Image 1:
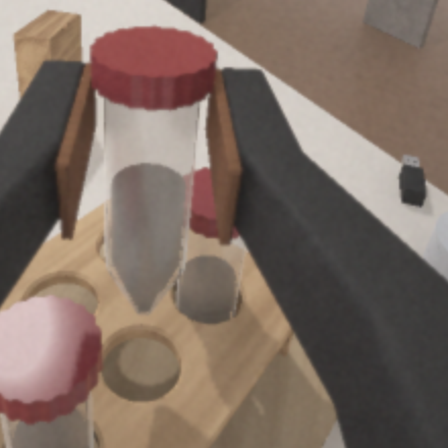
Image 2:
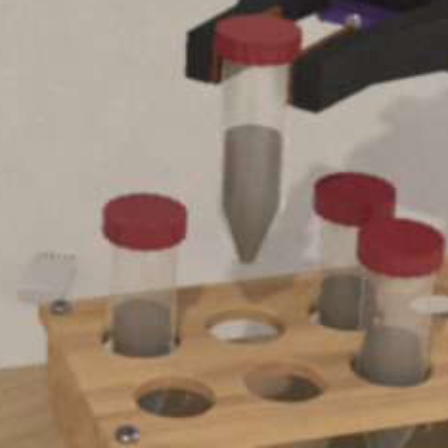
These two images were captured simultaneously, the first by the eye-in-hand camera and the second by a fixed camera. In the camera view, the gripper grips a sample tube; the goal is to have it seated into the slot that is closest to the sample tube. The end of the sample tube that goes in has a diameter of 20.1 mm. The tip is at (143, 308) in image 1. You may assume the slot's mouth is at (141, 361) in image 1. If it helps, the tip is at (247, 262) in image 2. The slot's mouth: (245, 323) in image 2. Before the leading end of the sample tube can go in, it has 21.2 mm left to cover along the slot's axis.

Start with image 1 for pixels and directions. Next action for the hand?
It's lined up and straight, so push it straight in.
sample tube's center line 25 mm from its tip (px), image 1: (146, 238)
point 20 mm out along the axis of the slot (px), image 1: (143, 314)
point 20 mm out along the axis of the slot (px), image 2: (248, 265)
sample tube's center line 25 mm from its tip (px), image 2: (251, 186)
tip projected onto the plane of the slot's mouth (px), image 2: (243, 324)
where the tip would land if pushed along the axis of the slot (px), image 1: (141, 358)
